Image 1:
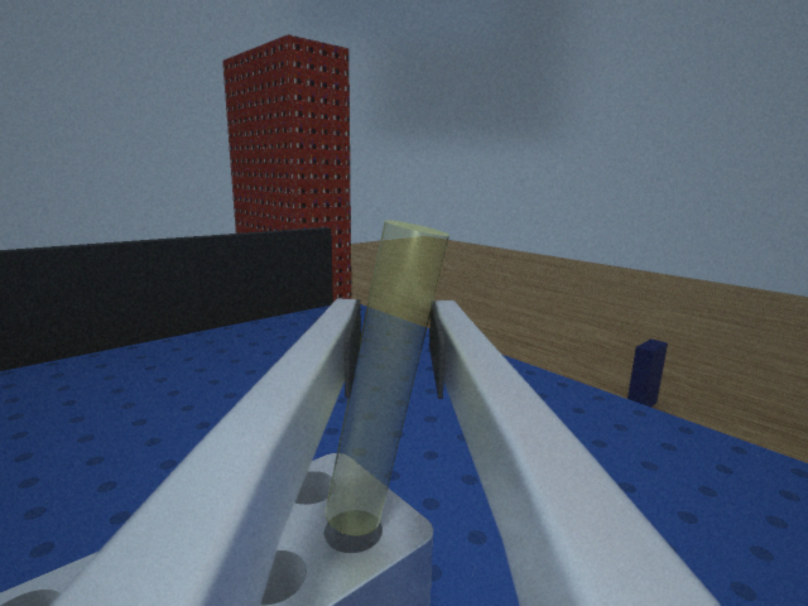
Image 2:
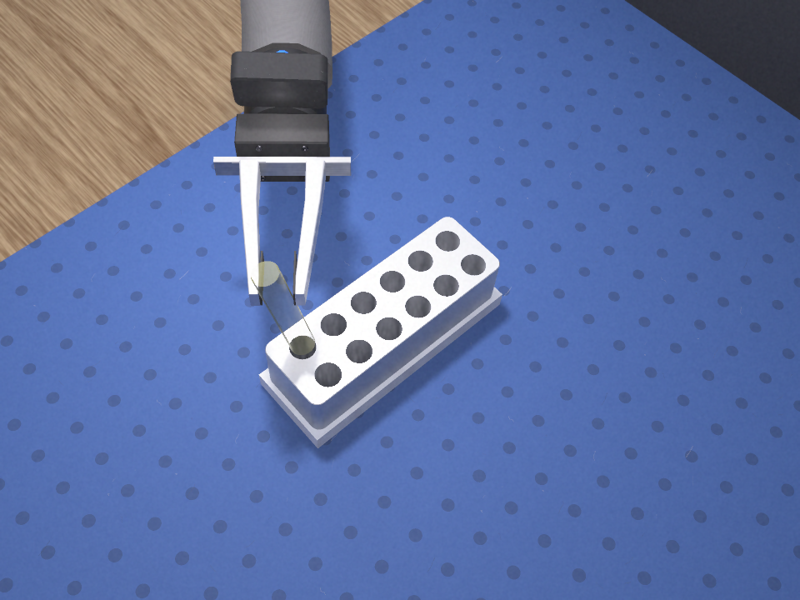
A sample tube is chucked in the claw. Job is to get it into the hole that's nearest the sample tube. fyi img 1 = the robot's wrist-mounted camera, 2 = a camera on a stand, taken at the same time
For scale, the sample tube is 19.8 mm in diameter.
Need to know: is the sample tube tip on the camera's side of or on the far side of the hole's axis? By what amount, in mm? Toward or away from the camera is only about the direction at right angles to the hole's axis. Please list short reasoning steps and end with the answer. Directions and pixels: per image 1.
Image 1: tip at (352, 516), hole at (353, 530)
Image 2: tip at (302, 344), hole at (302, 347)
Let g be the gap along the axis, d the offset away from image 1's camera, and s the offset to the right in image 1
s ≈ -0.4 mm
In image 1 it looks 4.4 mm out along the axis: 0.75 g + 0.66 d = 4.4
In image 2 it looks 2.5 mm out along the axis: 0.47 g - 0.88 d + 0.01 s = 2.5
Solving: g = 5.7 mm, d = 0.2 mm
=> 0.2 mm to the far side
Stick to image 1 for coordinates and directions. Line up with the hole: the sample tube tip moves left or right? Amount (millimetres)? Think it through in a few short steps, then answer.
Tip at (352, 516), hole at (353, 530)
Gap along the axis ≈ 5.7 mm
Pushed straight in, it lands at (352, 530)
Its miss has a component of 1.0 px left
Scale that way ≈ 2.83 px/mm
Offset = 1.0 / 2.83 = 0.4 mm
=> 0.4 mm right
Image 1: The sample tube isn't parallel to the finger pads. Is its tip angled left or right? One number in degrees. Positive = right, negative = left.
-11
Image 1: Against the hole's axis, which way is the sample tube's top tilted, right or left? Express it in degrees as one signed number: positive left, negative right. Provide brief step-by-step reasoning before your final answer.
Tip at (352, 516)
50 mm back along its center line: (380, 389)
If it were straight, that would be at (350, 387)
The difference has a component of 30.0 px right
At about 3.09 px/mm, that's 30.0 / 3.09 = 9.7 mm
Its top leans asin(9.7 / 50) = 11° that way, so its tip points left
=> -11
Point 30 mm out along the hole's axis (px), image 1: (352, 456)
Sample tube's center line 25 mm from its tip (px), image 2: (294, 328)
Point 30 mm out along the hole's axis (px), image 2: (300, 328)
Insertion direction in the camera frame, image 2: [-0.05, 0.51, 0.86]
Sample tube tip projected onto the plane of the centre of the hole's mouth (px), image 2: (303, 347)
